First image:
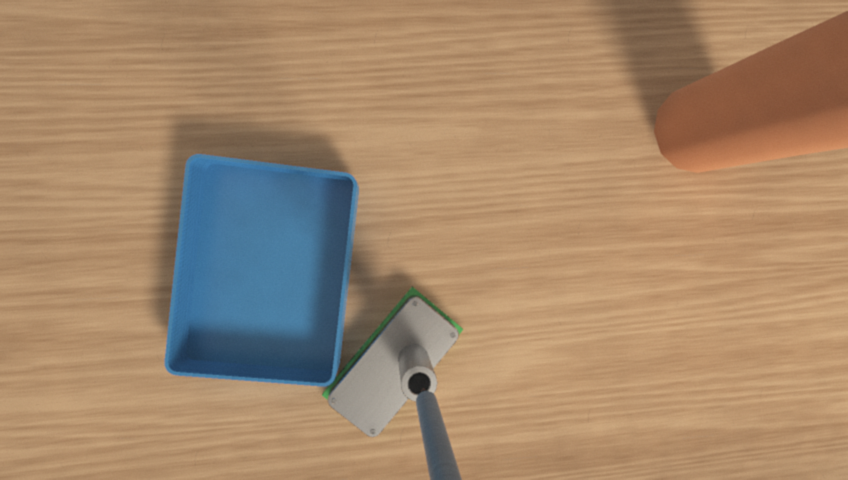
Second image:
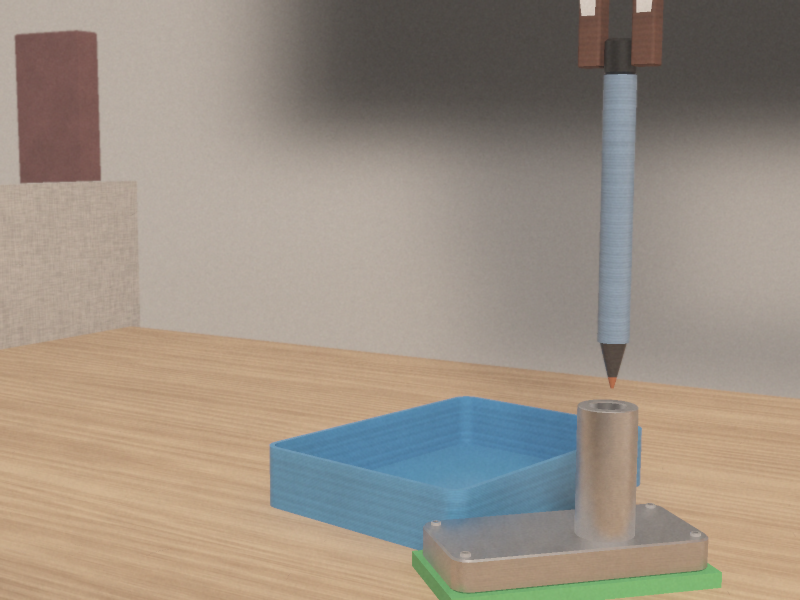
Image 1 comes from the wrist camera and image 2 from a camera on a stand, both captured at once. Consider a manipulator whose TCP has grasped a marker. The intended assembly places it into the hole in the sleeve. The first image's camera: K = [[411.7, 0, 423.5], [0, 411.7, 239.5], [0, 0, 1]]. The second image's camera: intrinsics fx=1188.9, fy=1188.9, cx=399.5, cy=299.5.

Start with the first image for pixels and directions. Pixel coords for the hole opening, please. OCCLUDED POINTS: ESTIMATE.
[419, 383]
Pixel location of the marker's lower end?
[423, 389]
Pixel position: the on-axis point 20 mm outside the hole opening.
[422, 396]
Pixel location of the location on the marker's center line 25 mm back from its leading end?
[427, 406]
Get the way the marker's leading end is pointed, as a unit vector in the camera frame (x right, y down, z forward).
[-0.10, -0.02, 1.00]
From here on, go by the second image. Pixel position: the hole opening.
[607, 405]
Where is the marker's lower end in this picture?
[612, 388]
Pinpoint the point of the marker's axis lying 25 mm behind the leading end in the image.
[613, 323]
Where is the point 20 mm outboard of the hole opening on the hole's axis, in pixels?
[609, 354]
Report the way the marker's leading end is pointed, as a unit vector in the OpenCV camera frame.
[0.00, 0.99, 0.13]
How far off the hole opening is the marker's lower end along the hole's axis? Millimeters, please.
7 mm
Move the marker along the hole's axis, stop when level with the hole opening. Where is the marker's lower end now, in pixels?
[611, 406]
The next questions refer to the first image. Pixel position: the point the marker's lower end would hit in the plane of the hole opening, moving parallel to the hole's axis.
[422, 385]
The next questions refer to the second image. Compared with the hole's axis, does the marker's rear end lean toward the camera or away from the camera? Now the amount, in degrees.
0.0°
